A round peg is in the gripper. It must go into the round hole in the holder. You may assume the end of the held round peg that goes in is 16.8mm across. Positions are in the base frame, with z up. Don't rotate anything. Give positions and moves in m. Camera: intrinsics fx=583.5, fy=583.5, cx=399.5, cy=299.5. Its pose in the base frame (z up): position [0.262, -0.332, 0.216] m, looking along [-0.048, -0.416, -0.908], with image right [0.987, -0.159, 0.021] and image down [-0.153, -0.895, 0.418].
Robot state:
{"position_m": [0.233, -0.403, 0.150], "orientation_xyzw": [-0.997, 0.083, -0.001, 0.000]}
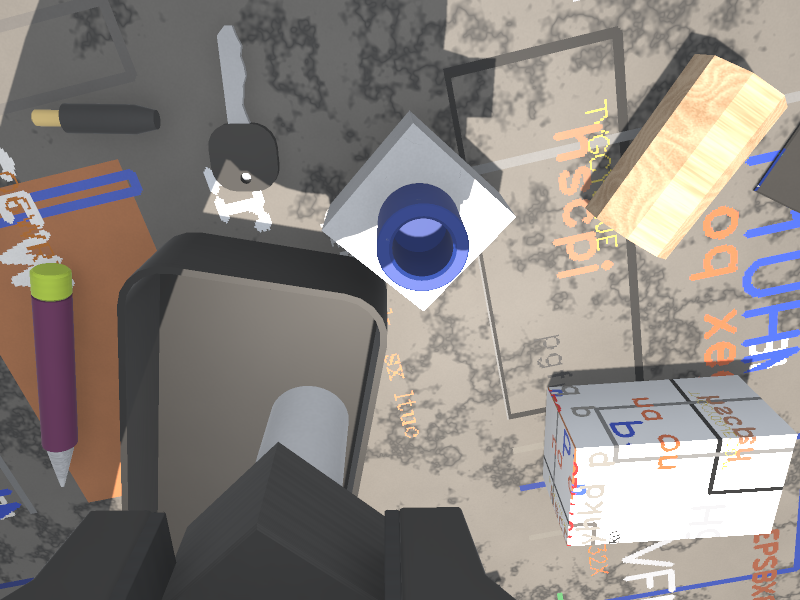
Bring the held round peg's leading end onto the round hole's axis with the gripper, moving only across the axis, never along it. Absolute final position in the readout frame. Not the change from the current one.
[0.263, -0.389, 0.150]
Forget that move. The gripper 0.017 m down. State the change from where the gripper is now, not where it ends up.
[0.000, 0.000, -0.017]
